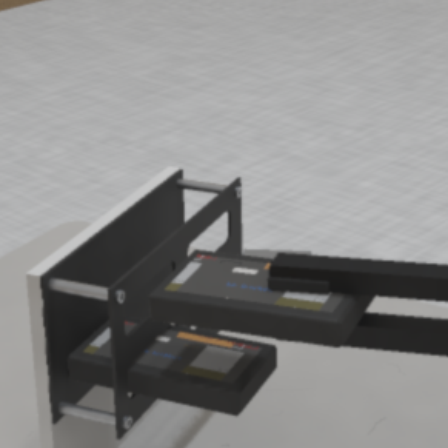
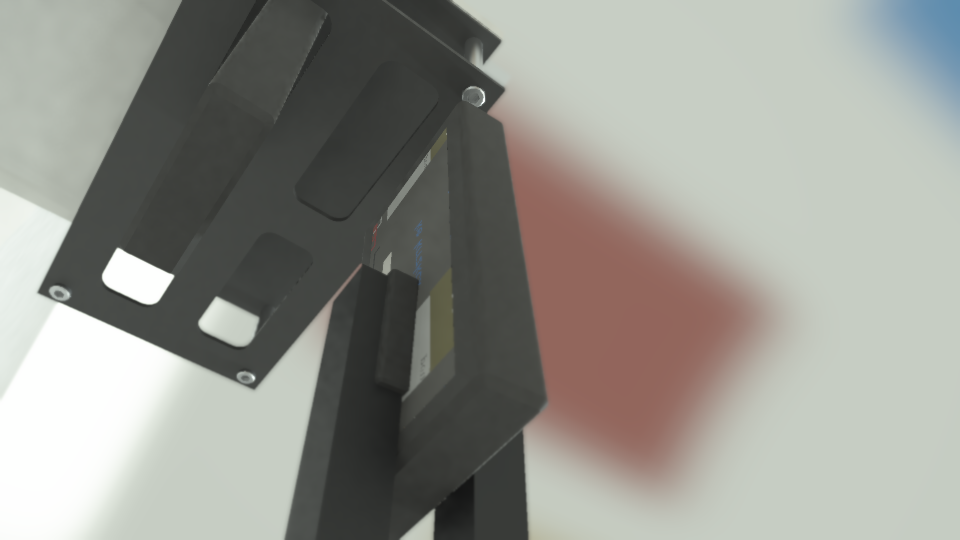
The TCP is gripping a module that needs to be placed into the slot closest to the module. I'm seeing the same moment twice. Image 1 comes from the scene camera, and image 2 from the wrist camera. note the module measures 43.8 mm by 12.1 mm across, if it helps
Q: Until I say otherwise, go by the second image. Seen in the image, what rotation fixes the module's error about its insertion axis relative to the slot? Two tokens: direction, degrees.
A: clockwise 3
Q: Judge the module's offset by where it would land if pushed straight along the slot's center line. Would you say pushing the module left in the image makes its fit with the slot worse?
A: No
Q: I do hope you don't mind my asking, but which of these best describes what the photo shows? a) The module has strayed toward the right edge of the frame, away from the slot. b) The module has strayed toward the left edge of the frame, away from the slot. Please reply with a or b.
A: a
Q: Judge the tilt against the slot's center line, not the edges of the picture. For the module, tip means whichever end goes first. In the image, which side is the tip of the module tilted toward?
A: Left
